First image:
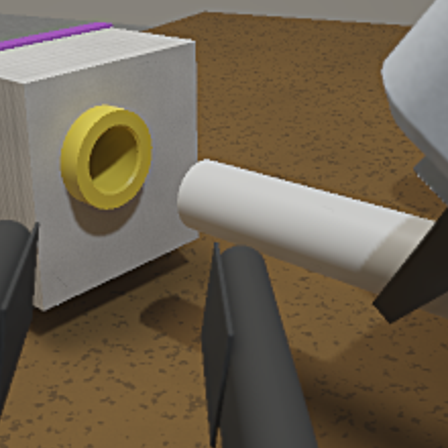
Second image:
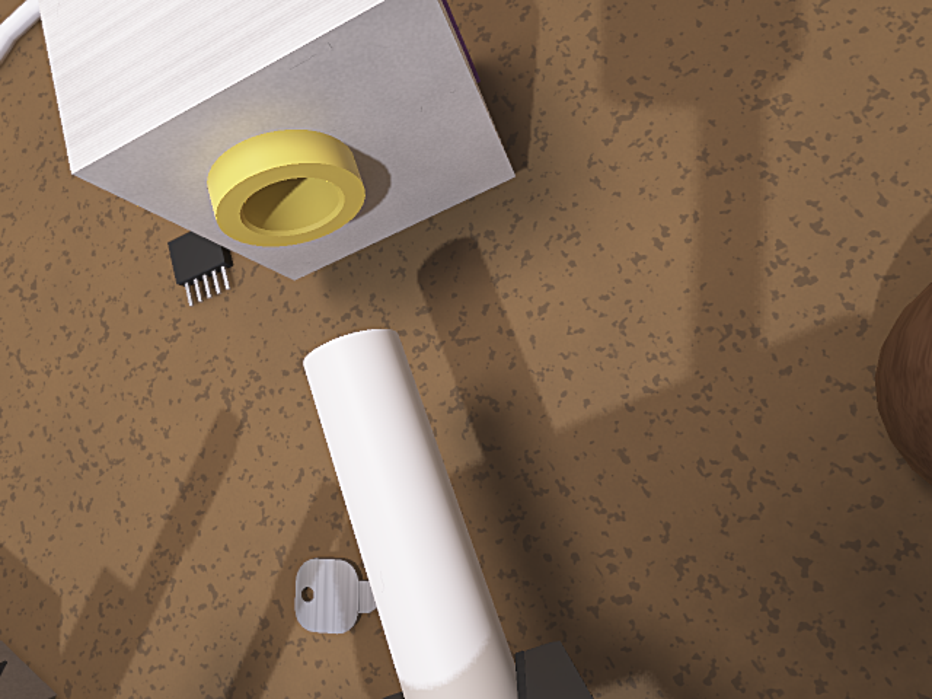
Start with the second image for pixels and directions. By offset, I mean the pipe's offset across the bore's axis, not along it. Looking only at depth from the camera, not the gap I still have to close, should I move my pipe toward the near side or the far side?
Toward the near side.
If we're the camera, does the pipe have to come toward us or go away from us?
toward us
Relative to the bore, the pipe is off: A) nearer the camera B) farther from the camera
B
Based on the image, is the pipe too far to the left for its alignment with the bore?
No
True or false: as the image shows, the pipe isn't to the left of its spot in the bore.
True
